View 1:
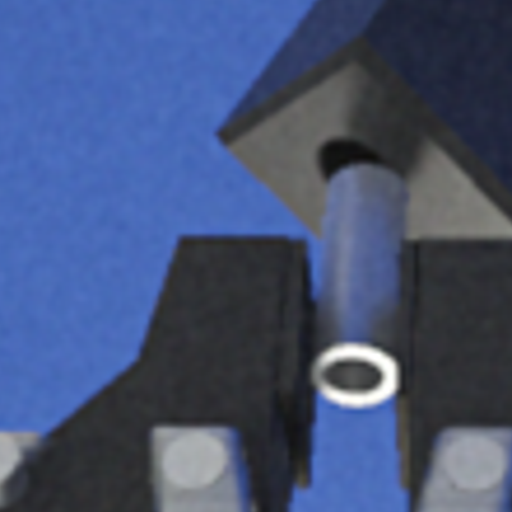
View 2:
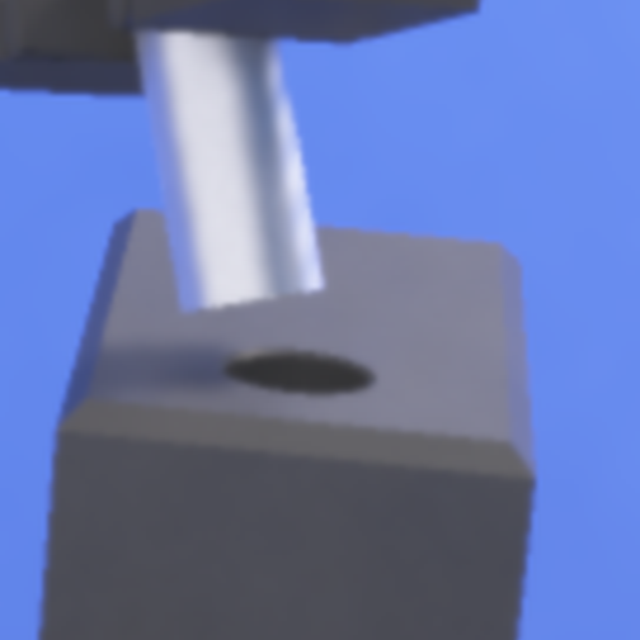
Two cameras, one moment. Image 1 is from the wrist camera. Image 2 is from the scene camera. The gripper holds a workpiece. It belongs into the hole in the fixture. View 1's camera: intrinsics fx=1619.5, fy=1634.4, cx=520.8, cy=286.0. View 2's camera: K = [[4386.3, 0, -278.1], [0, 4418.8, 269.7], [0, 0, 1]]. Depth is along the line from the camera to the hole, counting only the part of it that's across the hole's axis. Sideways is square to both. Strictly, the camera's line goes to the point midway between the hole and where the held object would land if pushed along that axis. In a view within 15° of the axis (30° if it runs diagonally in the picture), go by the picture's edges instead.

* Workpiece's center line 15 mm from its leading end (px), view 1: (358, 316)
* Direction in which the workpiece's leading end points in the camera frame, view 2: [0.16, 0.99, -0.04]

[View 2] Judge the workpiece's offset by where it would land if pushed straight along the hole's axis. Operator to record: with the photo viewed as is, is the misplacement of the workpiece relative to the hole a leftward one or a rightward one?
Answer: Leftward
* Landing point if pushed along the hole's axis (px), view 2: (246, 358)
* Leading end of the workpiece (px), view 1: (367, 195)
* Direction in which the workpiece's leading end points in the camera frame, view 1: [-0.01, -0.73, 0.68]
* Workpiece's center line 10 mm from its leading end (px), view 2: (221, 115)
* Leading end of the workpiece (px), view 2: (252, 300)
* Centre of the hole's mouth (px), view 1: (353, 171)
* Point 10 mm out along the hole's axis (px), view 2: (314, 188)
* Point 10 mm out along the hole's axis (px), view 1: (307, 242)

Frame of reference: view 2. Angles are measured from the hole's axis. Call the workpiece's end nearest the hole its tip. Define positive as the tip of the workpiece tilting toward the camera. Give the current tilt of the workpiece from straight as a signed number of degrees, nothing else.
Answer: 16

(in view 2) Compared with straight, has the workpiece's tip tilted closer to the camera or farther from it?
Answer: Closer to the camera.

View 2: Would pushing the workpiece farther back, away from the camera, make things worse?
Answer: Yes
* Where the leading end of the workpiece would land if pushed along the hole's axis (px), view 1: (382, 173)
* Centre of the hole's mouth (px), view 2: (297, 371)
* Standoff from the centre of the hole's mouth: 3.2 mm
